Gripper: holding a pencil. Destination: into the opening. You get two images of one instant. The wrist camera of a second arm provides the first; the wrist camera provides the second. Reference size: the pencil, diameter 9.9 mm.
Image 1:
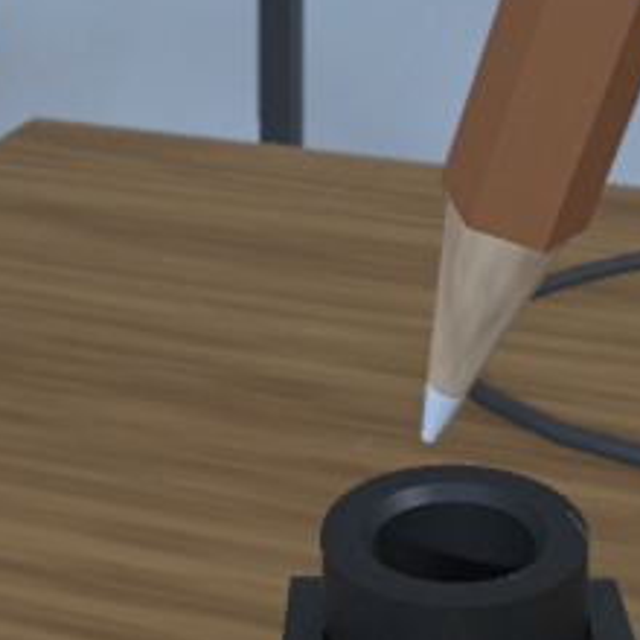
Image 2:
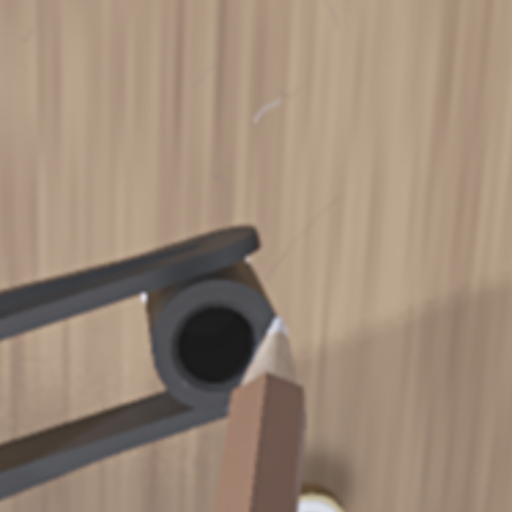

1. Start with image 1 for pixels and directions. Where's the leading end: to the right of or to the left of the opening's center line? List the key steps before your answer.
Leading end at (428, 437), opening at (454, 530)
Gap along the axis ≈ 2.2 mm
Pushed straight in, it lands at (428, 465)
Its miss has a component of 25.1 px to the left
Scale that way ≈ 14.76 px/mm
Offset = 25.1 / 14.76 = 1.7 mm
Answer: left
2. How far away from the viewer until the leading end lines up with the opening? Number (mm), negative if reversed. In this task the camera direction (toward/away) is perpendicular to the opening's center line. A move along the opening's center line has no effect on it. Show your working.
Image 1: leading end at (428, 437), opening at (454, 530)
Image 2: leading end at (279, 320), opening at (217, 346)
Let g be the gap along the axis, d the offset away from image 1's camera, and s the offset to the right in image 1
s ≈ -1.7 mm
In image 1 it looks 6.3 mm out along the axis: 0.86 g + 0.52 d = 6.3
In image 2 it looks 8.6 mm across the axis (right is positive): 1.0 d - 0.06 s = 8.6
Solving: g = 2.2 mm, d = 8.5 mm
Answer: -8.5
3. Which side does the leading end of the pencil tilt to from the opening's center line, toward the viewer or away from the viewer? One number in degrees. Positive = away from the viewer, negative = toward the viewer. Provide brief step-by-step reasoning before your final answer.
If it were straight, the pencil would be seen about 62° from end-on
It's seen about 50° from end-on
Its rear end leans 62 - 50 = 12° toward the viewer, so its leading end points away from the viewer
Answer: 12
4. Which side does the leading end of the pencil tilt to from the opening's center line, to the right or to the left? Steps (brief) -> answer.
Leading end at (428, 437)
30 mm back along its center line: (560, 75)
If it were straight, that would be at (426, 19)
The difference has a component of 130.8 px to the right
At about 16.06 px/mm, that's 130.8 / 16.06 = 8.1 mm
Its rear end leans asin(8.1 / 30) = 16° that way, so its leading end points to the left
Answer: left
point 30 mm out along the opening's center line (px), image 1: (454, 90)
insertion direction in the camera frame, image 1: [0.02, 0.95, 0.31]
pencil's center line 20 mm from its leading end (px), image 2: (269, 405)
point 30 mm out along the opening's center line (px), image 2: (235, 403)
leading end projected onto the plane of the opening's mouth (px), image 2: (277, 317)
